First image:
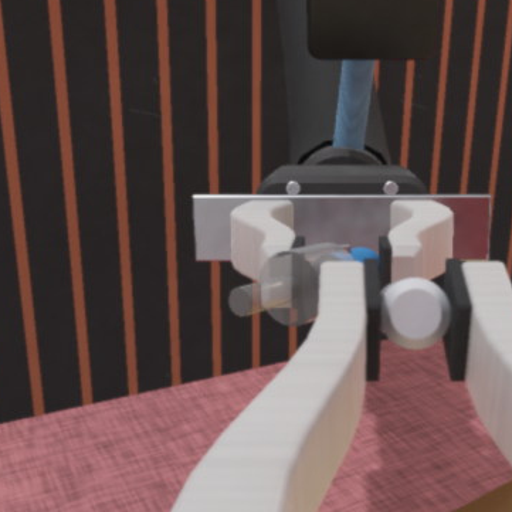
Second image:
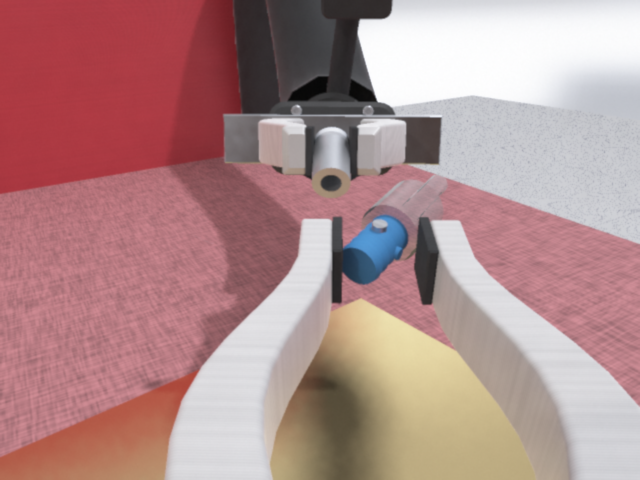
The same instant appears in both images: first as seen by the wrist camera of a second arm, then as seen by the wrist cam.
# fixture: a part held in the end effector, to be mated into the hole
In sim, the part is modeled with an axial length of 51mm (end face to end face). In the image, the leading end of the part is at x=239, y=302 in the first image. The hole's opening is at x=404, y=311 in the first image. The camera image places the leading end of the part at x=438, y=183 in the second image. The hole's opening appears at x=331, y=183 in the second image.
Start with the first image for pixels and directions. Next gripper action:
Swing the part's back end 31 degrees left and 10 degrees down in the image, pivoting on its leading end. Move the part 32.9 mm right and 1.7 mm down in the image. Then guide it straight in.
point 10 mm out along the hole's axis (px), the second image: x=330, y=204
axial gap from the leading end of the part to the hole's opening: 1.7 mm
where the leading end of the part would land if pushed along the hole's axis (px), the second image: x=438, y=179
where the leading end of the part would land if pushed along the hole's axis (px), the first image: x=238, y=302

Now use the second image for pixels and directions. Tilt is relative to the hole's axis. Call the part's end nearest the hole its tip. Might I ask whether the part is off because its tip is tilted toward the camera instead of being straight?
No

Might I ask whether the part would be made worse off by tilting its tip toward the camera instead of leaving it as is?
No
